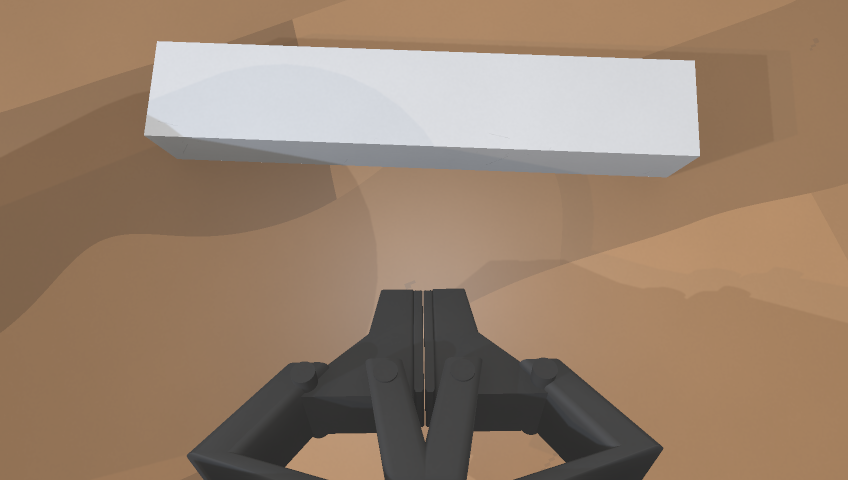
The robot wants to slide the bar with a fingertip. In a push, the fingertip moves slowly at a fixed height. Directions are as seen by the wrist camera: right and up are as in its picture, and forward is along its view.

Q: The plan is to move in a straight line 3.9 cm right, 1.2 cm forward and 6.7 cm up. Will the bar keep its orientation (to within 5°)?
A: No

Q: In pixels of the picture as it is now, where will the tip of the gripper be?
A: (580, 35)

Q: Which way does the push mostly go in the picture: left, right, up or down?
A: up

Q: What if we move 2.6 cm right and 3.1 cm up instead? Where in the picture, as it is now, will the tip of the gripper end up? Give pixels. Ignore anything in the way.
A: (535, 174)

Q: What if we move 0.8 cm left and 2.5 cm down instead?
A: (386, 419)
